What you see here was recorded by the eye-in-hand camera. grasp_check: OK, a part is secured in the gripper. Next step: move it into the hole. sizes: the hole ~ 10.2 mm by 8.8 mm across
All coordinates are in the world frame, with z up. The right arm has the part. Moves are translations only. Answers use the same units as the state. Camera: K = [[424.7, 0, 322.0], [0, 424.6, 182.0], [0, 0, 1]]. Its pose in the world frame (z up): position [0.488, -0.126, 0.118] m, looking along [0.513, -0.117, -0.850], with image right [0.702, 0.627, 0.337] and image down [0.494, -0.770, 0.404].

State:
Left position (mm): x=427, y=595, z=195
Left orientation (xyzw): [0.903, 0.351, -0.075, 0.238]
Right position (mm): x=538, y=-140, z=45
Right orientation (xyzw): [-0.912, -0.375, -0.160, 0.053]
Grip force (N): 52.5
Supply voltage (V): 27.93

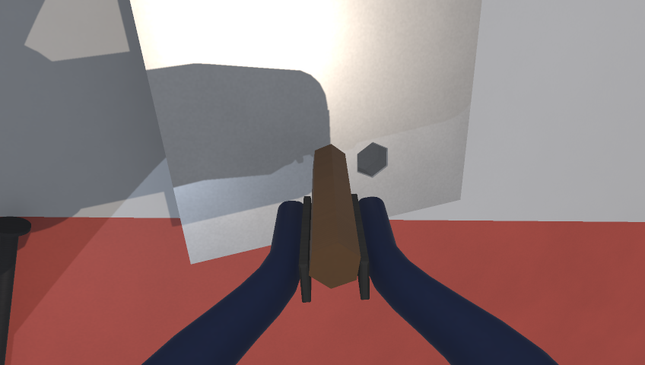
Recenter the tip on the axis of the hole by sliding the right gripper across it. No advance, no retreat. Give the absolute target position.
x=552, y=-133, z=45
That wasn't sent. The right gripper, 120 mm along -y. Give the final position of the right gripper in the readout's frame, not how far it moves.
x=538, y=-260, z=45
